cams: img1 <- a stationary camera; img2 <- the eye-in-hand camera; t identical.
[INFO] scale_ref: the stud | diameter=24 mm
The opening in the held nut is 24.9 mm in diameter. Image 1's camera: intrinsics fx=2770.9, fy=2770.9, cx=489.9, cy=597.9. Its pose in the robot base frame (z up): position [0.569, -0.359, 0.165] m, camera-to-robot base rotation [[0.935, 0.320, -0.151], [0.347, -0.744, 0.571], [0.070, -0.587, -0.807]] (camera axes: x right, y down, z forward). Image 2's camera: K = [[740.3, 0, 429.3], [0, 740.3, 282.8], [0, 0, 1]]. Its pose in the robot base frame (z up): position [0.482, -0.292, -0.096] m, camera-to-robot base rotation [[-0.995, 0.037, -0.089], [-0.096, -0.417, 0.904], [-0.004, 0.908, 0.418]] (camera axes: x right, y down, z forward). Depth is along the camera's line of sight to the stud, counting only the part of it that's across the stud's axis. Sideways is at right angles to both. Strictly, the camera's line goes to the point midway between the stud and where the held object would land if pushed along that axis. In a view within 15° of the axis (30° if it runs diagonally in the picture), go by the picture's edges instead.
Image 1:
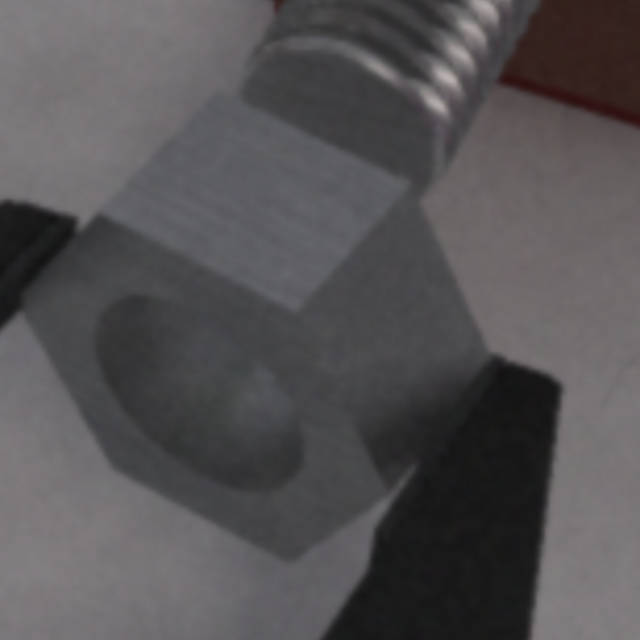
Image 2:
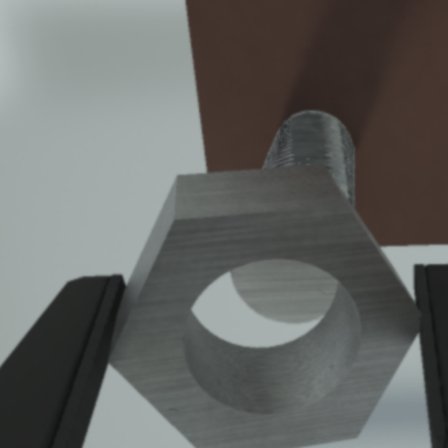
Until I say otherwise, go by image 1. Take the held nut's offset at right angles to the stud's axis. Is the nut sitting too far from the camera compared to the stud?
Yes
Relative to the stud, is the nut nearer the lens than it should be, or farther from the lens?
Farther
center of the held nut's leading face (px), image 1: (311, 270)
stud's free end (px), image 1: (338, 133)
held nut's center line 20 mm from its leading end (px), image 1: (200, 393)
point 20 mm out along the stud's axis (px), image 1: (262, 262)
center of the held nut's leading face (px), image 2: (263, 281)
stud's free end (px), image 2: (292, 271)
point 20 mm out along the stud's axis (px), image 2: (283, 320)
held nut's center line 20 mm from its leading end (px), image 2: (275, 338)
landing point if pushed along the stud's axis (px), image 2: (272, 248)
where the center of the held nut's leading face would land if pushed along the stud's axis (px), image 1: (366, 175)
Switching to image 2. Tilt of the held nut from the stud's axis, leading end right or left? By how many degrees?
left, 10°
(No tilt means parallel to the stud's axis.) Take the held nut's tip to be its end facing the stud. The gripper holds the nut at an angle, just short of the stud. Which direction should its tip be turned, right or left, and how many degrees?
Right, 10 degrees
